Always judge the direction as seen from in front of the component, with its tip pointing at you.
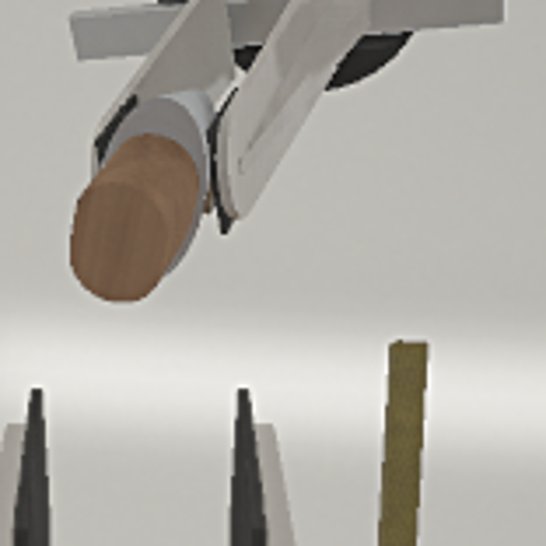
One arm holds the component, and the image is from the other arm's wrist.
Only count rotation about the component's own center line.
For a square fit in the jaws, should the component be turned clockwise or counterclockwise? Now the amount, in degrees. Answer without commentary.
Counterclockwise, 21 deg

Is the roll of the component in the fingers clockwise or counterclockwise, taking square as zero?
Clockwise
